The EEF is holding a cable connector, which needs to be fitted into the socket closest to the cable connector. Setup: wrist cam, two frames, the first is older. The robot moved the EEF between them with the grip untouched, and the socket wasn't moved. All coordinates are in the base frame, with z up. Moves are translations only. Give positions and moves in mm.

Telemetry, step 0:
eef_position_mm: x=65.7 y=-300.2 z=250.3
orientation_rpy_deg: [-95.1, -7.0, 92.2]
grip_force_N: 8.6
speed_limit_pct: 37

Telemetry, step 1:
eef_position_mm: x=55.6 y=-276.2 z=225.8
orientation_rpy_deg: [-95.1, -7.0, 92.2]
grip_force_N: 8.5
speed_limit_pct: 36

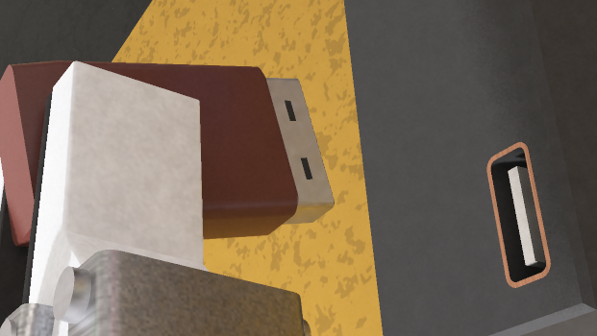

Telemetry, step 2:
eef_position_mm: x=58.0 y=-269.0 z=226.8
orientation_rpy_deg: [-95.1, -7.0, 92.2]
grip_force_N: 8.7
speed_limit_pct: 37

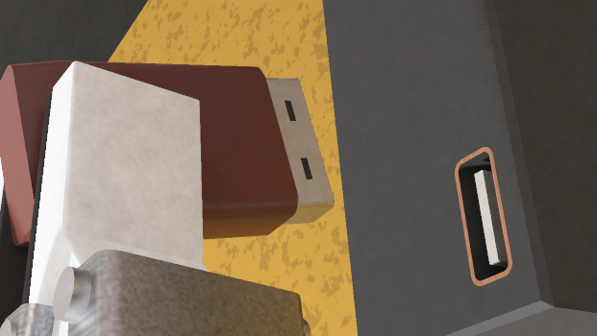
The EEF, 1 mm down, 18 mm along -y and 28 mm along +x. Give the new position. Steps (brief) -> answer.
Now at x=58.0 y=-269.0 z=226.8
Move by x=28.0 y=-18.0 z=-1.0
x: 58.0 + 28.0 = 86.0
y: -269.0 - 18.0 = -287.0
z: 226.8 - 1.0 = 225.8
Answer: x=86.0 y=-287.0 z=225.8
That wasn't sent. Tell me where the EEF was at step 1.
x=55.6 y=-276.2 z=225.8
